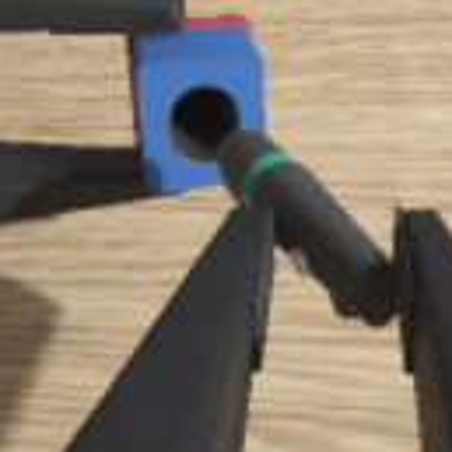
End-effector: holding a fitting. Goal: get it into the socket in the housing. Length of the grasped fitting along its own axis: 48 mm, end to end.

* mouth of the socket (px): (204, 125)
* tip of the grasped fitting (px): (237, 154)
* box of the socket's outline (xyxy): [172, 88, 236, 162]
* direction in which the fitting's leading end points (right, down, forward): [-0.55, -0.44, 0.71]
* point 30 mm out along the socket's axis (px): (224, 192)
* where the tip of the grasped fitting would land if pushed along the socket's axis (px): (222, 111)
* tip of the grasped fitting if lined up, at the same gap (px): (217, 171)
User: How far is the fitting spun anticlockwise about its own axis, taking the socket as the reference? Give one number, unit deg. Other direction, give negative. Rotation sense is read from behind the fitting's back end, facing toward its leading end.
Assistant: 17
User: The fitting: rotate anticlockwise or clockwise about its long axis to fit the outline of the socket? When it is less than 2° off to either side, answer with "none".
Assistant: clockwise
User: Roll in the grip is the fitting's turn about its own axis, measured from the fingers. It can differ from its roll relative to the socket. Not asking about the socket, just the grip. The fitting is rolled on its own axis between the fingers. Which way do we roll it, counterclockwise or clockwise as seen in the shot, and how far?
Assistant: Clockwise, 14°
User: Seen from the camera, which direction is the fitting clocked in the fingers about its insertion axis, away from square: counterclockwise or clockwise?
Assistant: counterclockwise
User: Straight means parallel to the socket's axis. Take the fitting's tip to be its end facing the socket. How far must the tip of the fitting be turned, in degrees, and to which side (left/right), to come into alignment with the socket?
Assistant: 18 degrees, right
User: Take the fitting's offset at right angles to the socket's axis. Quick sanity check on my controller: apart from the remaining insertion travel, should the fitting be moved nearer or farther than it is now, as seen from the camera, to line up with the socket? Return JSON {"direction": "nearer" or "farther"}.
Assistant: {"direction": "farther"}
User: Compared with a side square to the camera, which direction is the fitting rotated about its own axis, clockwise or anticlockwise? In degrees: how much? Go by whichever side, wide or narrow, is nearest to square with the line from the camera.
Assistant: clockwise, 19°
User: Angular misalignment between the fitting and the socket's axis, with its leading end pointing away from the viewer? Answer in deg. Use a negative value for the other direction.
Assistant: -11
